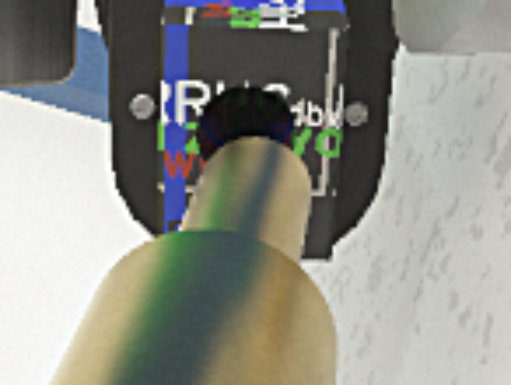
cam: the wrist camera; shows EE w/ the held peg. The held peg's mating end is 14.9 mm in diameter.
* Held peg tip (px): (255, 191)
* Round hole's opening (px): (246, 134)
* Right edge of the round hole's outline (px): (296, 135)
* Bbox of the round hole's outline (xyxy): [196, 85, 296, 182]
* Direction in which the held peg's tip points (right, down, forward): [0.12, -0.47, 0.88]
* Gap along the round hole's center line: 27.5 mm
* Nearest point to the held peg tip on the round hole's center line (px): (245, 199)
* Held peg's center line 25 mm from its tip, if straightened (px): (255, 268)

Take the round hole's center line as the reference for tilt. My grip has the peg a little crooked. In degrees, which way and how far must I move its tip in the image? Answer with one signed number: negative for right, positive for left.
6°

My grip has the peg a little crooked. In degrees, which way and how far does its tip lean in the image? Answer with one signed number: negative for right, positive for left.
-6°

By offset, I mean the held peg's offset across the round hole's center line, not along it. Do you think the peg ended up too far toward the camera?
Yes

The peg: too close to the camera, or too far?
Too close
